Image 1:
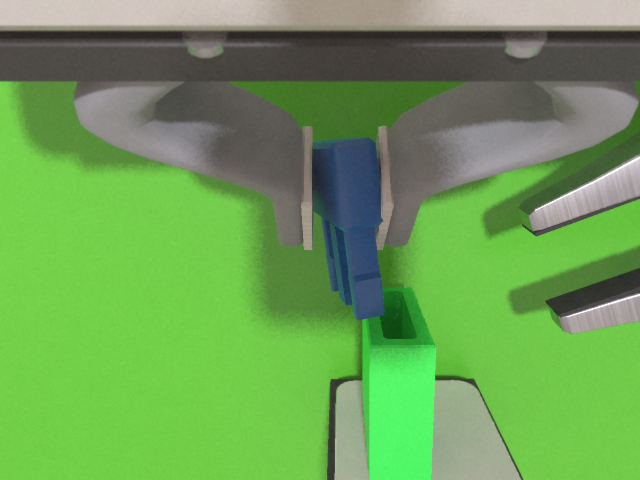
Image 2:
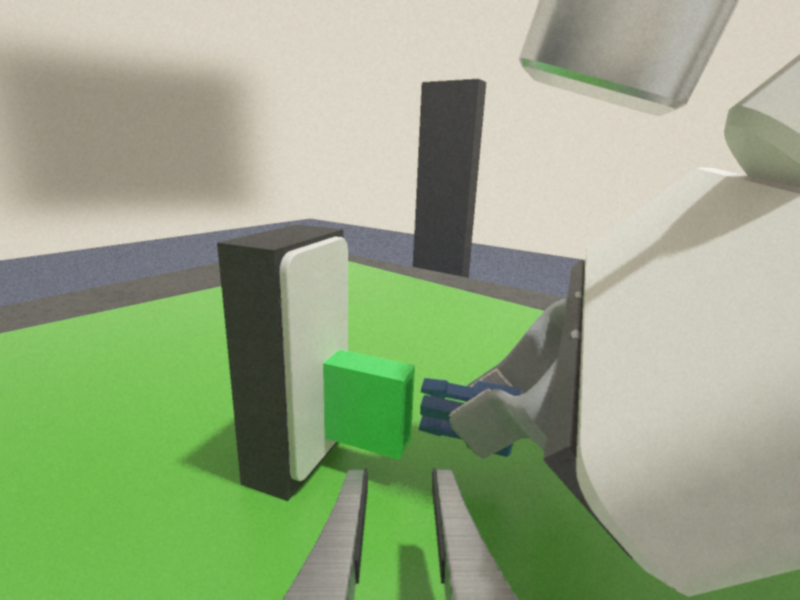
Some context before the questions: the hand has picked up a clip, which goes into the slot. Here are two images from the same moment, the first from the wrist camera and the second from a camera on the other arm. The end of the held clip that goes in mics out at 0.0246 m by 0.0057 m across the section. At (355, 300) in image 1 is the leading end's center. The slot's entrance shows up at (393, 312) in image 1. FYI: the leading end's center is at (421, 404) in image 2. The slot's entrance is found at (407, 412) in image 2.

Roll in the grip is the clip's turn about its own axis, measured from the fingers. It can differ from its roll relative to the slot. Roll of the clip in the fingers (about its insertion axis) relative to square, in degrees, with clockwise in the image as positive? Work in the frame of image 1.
-12°
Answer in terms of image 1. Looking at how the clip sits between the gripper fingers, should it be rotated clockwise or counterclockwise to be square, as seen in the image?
Clockwise
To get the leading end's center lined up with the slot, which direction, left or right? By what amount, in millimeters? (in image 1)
right, 8.2 mm
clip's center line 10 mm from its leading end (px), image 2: (448, 410)
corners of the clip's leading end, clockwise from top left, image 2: (424, 377), (421, 419), (418, 430), (420, 388)
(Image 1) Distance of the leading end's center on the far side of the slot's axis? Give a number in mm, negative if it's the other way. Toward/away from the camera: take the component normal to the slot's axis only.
0.4
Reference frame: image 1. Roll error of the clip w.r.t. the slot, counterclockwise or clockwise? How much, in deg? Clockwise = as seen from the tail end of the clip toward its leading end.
counterclockwise, 15°
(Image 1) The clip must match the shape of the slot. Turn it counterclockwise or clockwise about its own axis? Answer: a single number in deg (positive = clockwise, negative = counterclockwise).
15
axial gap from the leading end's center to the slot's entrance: 2.4 mm
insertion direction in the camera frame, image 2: [-0.93, -0.15, 0.33]
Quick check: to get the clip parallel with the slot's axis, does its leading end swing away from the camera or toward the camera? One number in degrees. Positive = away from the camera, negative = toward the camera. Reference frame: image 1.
2
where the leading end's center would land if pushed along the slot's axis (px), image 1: (355, 311)
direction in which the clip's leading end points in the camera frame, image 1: [0.14, 0.97, 0.22]
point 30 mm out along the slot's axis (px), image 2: (493, 433)
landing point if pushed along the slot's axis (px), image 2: (415, 403)
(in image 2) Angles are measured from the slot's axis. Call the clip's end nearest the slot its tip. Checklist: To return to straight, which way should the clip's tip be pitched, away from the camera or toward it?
The tip should be pitched 7° away from the camera.
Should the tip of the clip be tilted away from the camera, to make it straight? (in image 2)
Yes
